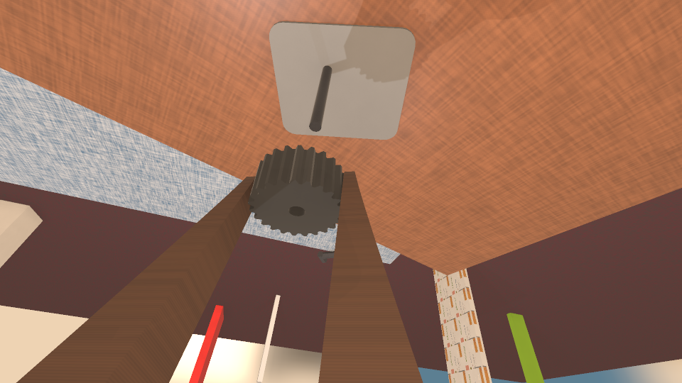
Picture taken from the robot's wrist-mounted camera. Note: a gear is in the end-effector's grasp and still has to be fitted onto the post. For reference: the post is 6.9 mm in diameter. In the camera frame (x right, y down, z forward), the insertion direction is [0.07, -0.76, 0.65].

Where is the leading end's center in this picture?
[302, 177]
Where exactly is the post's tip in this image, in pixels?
[315, 126]
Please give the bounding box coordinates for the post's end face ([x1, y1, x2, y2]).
[309, 121, 321, 131]
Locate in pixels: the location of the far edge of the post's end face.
[314, 131]
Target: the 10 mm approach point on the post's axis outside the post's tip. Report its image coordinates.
[312, 138]
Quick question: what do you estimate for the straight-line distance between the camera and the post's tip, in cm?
16.5 cm
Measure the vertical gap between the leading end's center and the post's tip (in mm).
40.1 mm
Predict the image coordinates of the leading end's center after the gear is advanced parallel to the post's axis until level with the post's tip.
[313, 125]
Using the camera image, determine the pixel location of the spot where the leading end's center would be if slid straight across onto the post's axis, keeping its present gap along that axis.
[304, 179]
